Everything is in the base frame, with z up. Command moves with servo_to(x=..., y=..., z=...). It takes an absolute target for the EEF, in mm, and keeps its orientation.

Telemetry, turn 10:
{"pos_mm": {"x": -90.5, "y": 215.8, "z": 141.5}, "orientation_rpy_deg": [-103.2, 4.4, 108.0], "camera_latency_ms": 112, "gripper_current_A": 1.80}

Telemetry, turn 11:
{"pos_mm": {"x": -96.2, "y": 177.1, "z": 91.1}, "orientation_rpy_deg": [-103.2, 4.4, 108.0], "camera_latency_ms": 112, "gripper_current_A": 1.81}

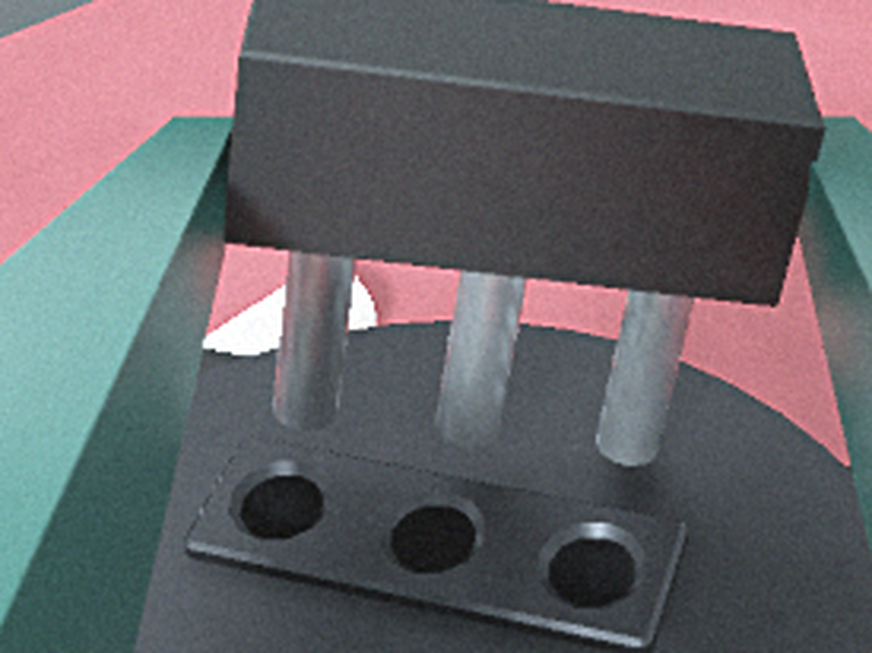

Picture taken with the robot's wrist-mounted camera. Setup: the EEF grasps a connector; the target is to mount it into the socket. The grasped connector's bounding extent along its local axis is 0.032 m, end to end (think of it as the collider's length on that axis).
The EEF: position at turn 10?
{"x": -90.5, "y": 215.8, "z": 141.5}
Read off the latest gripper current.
1.81 A
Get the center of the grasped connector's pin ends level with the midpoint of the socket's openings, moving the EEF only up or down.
servo_to(x=-96.2, y=177.1, z=87.7)
